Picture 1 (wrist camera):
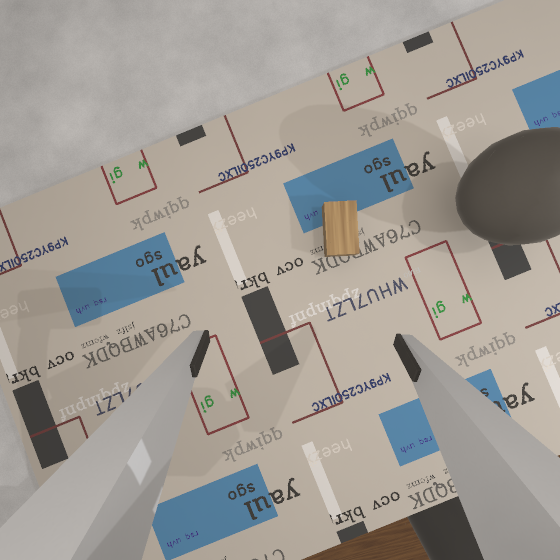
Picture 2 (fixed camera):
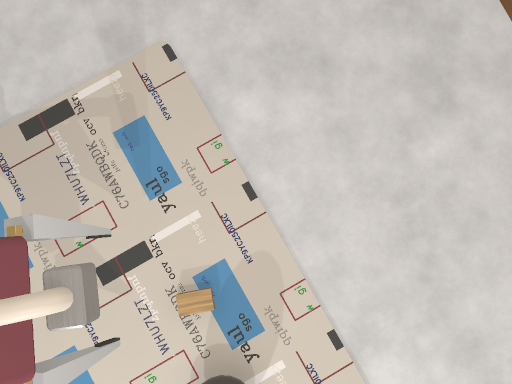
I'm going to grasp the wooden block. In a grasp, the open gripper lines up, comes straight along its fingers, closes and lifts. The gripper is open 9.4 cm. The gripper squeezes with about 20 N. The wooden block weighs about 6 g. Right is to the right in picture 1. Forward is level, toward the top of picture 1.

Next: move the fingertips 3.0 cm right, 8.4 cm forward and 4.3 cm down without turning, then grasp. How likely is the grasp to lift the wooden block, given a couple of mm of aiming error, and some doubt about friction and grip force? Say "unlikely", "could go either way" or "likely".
unlikely

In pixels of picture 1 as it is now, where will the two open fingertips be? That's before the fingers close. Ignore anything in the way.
(271, 199) and (410, 201)

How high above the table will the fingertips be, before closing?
1.8 cm

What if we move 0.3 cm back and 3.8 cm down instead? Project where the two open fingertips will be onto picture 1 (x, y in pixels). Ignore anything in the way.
(225, 329) and (369, 331)

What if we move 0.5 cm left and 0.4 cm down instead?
(202, 333) and (381, 337)

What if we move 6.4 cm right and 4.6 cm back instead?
(336, 426) and (524, 430)

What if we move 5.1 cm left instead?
(111, 335) and (294, 338)

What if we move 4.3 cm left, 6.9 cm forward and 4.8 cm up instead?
(41, 154) and (323, 157)

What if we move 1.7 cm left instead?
(177, 335) and (361, 338)

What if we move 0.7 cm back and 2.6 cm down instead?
(221, 339) and (375, 341)
